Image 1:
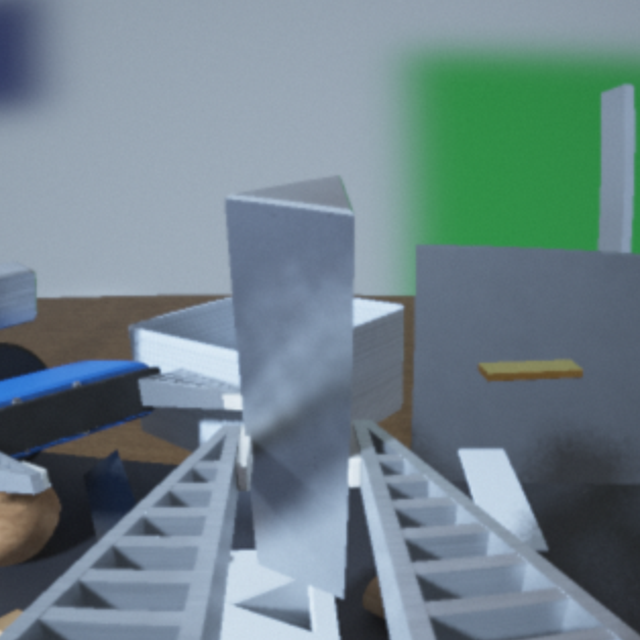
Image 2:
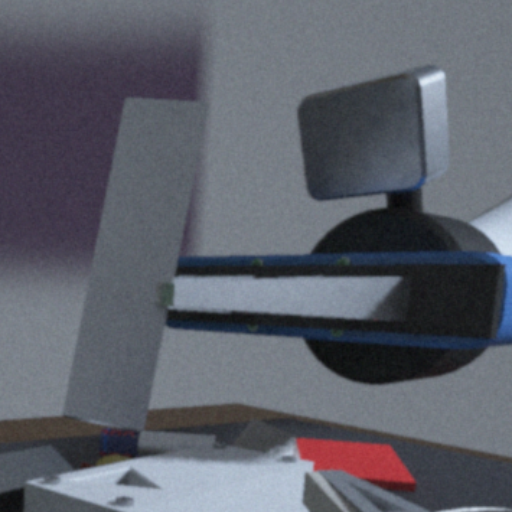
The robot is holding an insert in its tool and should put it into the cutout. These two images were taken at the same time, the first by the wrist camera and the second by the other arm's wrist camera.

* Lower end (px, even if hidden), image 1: (312, 564)
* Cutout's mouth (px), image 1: (284, 601)
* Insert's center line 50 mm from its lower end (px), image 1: (310, 406)
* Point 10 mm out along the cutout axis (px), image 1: (282, 572)
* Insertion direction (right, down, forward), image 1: [0.04, 0.94, 0.33]
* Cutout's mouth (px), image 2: (120, 478)
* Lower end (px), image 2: (106, 425)
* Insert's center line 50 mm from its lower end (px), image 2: (140, 259)
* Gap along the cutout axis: 14.1 mm
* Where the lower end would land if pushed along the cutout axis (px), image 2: (105, 471)
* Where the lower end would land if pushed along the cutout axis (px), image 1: (313, 605)
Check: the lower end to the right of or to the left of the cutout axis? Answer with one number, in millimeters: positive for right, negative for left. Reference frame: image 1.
7.9
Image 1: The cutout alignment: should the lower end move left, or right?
Left
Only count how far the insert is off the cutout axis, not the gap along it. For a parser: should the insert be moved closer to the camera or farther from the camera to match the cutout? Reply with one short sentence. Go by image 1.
It should be moved farther from the camera.
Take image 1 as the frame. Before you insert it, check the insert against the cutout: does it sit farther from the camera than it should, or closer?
Closer
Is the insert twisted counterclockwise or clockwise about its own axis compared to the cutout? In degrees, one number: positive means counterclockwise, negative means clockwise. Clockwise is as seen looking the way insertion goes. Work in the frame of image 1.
-1
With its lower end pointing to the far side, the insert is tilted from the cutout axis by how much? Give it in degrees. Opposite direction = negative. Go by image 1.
13
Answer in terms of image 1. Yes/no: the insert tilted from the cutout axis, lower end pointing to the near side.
No
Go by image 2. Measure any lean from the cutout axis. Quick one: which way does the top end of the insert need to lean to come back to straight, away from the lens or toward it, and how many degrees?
Toward the lens, 10°
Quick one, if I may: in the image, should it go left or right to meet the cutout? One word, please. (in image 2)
right
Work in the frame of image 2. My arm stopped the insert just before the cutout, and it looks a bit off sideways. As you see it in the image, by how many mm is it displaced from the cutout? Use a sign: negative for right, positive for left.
+4.5 mm
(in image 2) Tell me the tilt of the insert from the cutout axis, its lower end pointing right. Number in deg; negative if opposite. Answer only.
-9
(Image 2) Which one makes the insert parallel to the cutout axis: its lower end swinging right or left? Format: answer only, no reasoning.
Right
